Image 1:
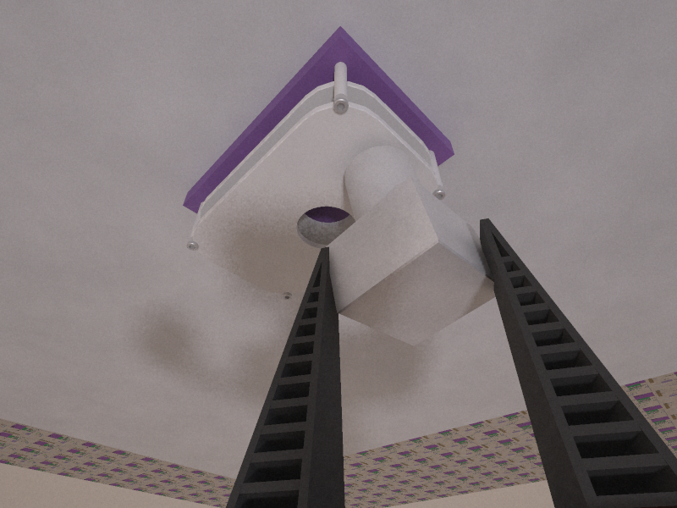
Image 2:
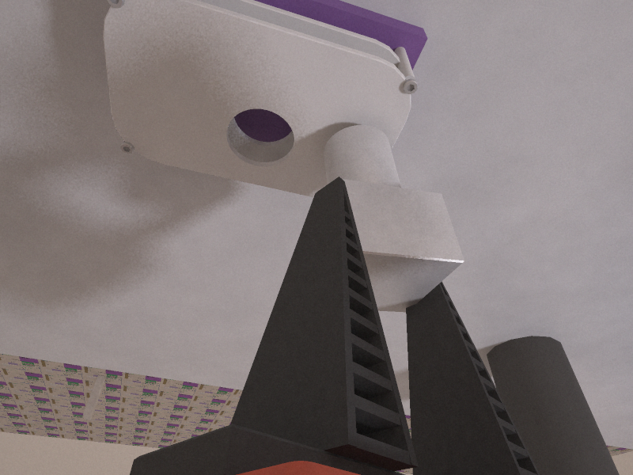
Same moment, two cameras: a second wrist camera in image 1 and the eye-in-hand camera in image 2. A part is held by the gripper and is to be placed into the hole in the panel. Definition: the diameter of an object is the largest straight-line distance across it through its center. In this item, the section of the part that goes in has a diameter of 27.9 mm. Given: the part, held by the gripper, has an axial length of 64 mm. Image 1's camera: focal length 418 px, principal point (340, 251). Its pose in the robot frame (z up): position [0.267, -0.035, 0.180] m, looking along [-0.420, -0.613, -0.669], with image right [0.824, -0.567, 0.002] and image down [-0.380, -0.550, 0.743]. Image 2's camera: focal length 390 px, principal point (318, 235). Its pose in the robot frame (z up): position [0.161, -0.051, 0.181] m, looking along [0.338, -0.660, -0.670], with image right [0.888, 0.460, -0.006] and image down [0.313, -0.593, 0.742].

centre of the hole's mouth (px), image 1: (326, 228)
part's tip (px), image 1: (378, 175)
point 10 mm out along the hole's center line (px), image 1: (326, 244)
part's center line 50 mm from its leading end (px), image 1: (412, 267)
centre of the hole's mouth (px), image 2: (260, 139)
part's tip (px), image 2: (356, 151)
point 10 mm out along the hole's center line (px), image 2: (258, 153)
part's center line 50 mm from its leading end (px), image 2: (375, 251)
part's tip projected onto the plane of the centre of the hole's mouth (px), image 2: (356, 146)
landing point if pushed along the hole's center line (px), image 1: (377, 169)
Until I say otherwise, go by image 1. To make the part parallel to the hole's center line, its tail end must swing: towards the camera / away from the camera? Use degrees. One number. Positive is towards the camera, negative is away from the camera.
0
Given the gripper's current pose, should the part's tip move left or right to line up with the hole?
left
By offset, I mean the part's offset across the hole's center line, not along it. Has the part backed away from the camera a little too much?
No
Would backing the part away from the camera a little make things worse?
No
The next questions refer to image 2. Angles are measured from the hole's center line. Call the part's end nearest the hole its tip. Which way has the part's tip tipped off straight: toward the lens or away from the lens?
Toward the lens, by 7°.
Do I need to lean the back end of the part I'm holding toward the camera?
Yes.
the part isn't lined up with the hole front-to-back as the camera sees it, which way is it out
back, away from the camera
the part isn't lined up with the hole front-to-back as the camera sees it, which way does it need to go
forward, toward the camera
